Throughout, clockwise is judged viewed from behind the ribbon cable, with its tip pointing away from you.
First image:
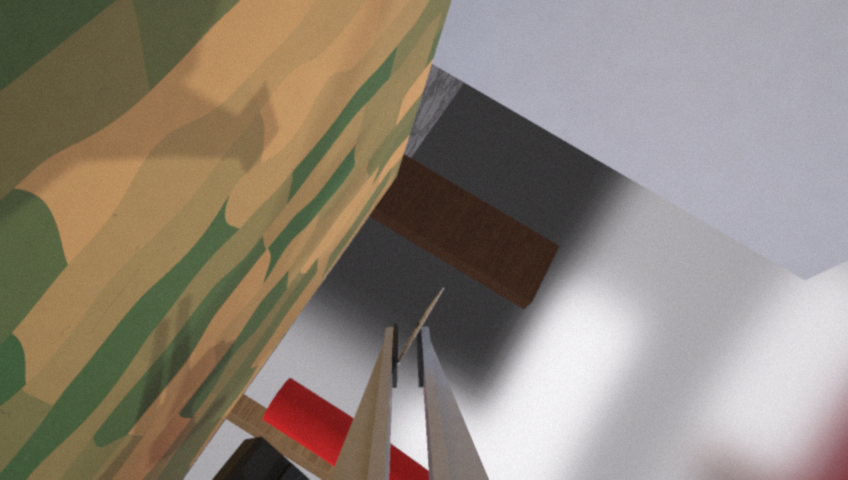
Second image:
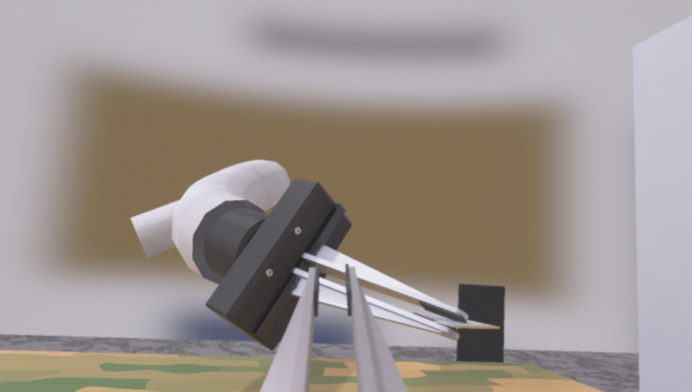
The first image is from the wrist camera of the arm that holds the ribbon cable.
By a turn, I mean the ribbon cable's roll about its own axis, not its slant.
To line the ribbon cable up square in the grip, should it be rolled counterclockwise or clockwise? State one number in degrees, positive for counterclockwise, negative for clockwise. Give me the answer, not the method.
+31.7

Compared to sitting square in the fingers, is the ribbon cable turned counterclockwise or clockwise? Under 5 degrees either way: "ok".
clockwise

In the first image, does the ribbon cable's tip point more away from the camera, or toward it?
away
